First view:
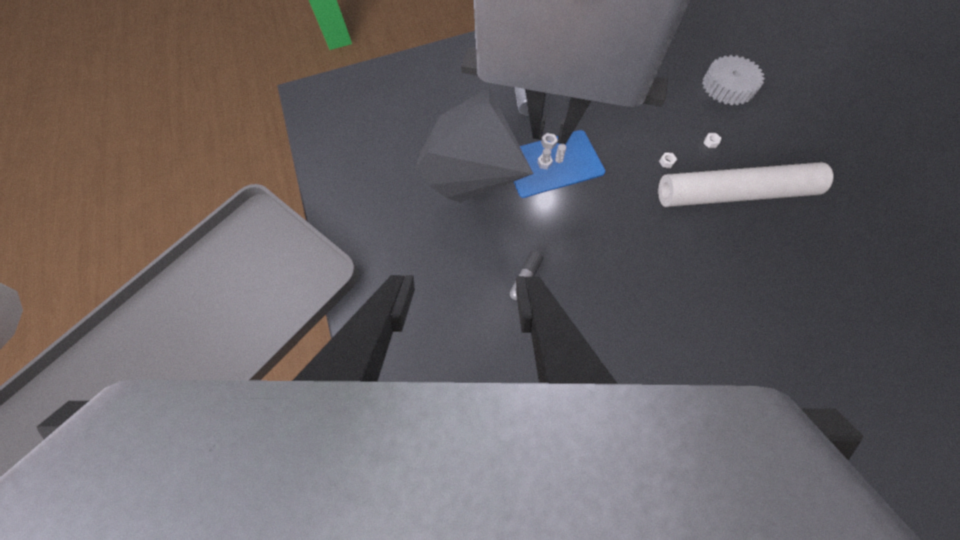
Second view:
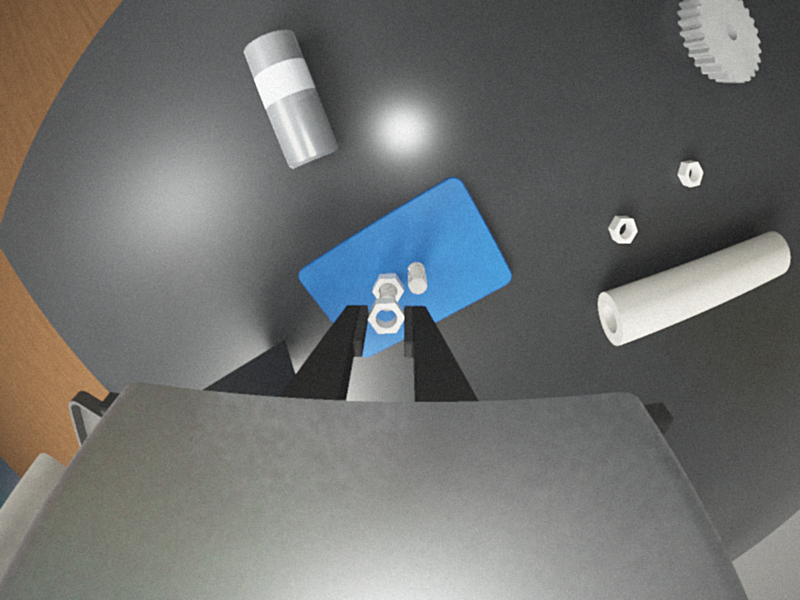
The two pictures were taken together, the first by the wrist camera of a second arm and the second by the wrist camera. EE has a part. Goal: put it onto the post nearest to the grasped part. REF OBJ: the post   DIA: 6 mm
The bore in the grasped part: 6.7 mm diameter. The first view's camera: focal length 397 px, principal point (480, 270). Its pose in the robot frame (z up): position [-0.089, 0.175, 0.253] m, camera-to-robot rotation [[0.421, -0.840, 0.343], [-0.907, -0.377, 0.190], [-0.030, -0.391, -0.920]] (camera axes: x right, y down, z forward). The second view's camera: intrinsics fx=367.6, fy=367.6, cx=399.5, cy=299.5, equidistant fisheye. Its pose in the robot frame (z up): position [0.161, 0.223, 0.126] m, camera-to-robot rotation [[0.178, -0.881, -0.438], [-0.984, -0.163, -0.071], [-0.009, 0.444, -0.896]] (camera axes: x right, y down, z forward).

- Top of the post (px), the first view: (547, 151)
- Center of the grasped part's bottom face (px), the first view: (548, 144)
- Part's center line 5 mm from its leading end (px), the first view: (549, 139)
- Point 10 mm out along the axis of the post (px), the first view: (548, 142)
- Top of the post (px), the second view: (386, 303)
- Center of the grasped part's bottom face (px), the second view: (386, 312)
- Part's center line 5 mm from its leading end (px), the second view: (386, 318)
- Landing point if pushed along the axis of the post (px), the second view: (386, 301)
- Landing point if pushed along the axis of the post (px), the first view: (547, 150)
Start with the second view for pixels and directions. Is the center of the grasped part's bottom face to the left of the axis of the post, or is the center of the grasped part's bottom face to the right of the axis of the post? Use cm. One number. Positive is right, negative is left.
0.00
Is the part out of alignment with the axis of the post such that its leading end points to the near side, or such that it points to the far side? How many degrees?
Far side, 6°
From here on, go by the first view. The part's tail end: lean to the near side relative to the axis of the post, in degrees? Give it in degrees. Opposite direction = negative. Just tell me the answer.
-5
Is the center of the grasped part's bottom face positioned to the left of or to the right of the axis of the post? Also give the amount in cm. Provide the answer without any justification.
0.00 cm
